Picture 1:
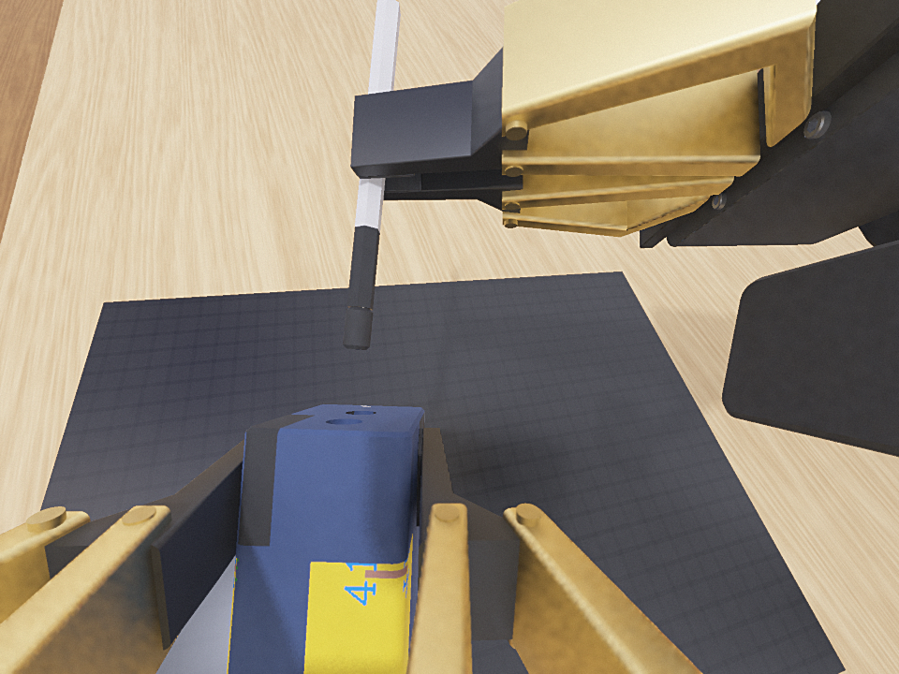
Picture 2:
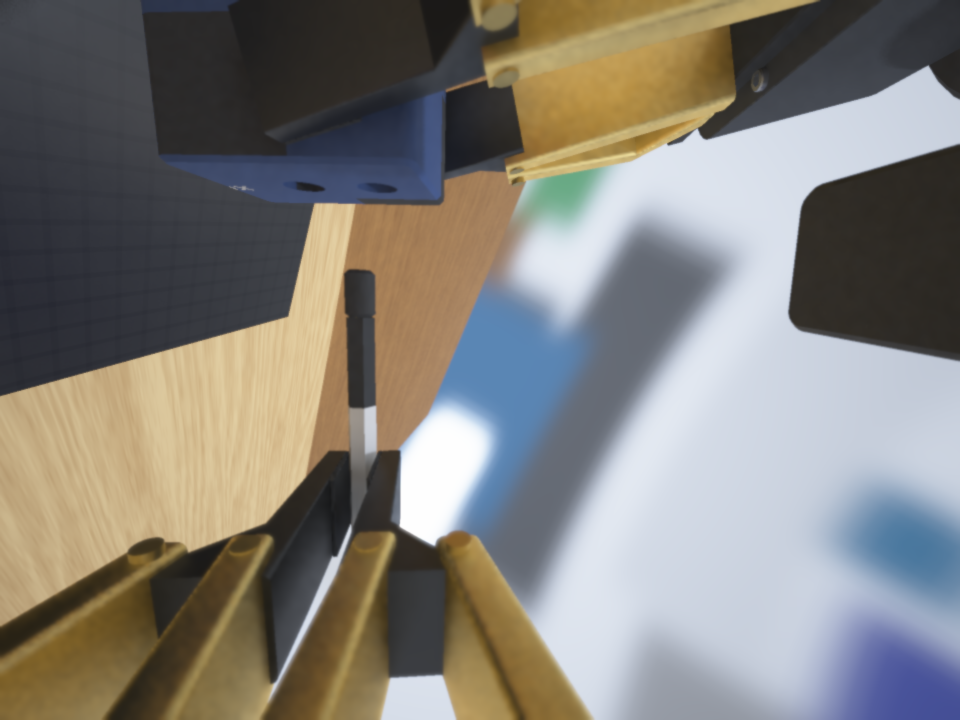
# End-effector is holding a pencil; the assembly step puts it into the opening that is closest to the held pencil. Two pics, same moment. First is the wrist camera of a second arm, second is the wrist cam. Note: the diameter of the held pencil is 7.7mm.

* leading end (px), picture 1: (356, 349)
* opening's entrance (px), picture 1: (344, 421)
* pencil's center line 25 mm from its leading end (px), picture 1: (364, 264)
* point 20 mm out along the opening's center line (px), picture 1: (348, 348)
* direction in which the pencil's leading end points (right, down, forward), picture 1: [-0.08, 0.99, -0.07]
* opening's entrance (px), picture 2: (377, 188)
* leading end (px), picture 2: (359, 270)
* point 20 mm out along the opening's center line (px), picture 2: (378, 271)
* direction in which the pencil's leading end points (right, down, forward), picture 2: [0.03, -0.99, -0.14]
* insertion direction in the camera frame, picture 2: [0.03, -0.98, -0.19]
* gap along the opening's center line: 19.9 mm
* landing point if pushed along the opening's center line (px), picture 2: (357, 187)
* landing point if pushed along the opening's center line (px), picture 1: (352, 419)
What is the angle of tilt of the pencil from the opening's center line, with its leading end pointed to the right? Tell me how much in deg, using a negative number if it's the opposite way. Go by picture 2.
0.4
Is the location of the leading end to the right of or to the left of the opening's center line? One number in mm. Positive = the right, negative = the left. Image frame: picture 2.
-4.7
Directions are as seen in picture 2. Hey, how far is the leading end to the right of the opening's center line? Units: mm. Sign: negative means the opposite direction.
-4.7
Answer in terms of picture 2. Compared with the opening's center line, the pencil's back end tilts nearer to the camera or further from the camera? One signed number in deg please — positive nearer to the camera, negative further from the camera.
2.7
